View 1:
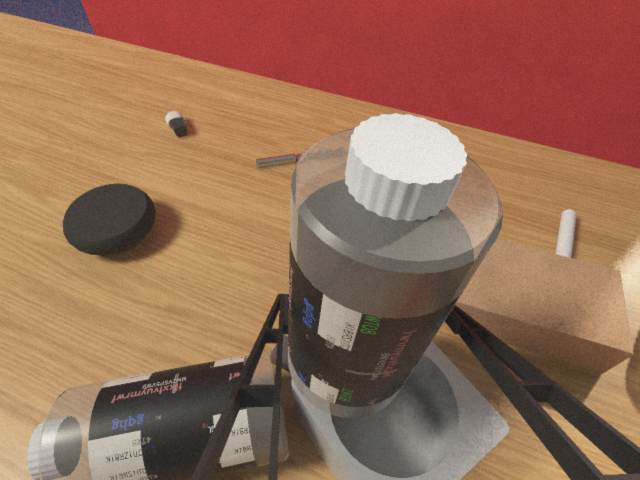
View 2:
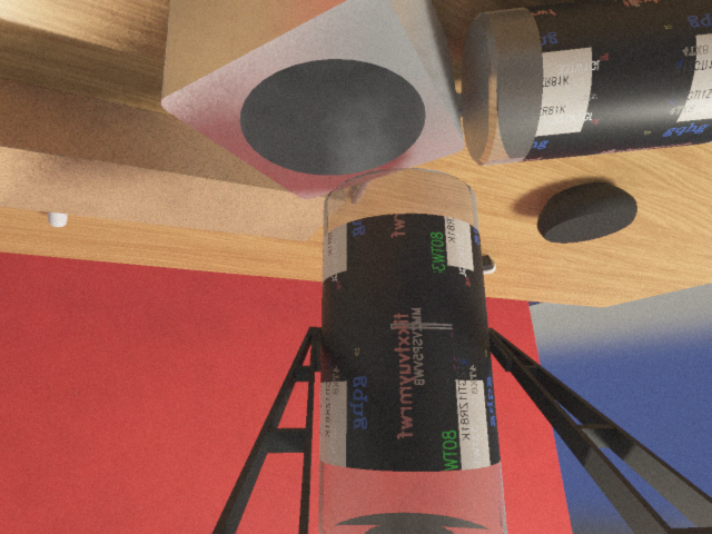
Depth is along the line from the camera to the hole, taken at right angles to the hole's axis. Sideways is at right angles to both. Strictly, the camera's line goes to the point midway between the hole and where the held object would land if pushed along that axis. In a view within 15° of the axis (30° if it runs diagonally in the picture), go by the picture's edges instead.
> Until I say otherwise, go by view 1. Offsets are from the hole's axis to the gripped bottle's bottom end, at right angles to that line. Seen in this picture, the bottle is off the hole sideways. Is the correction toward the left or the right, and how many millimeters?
Toward the right, 29.1 mm

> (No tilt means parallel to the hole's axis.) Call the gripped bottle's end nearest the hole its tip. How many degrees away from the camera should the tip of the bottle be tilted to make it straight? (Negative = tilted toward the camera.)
3°

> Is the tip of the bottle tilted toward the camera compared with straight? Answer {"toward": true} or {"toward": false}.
{"toward": true}

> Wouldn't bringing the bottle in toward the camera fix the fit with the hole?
Yes

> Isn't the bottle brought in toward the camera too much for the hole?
No

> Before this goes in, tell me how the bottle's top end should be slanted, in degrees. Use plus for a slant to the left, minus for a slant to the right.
+2°
